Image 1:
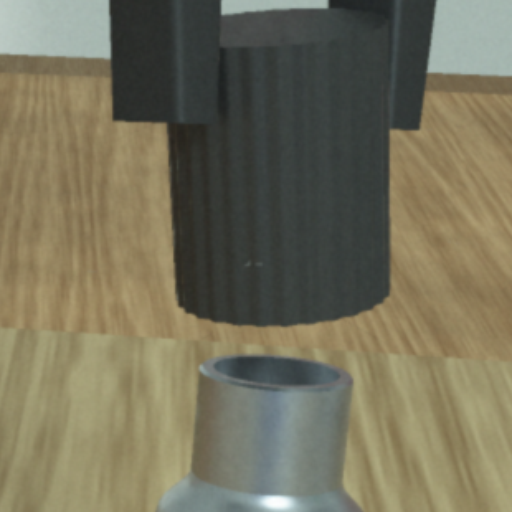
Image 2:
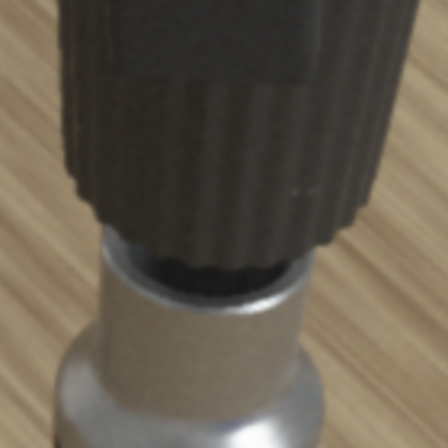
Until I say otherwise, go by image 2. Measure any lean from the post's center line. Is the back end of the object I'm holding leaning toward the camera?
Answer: Yes.
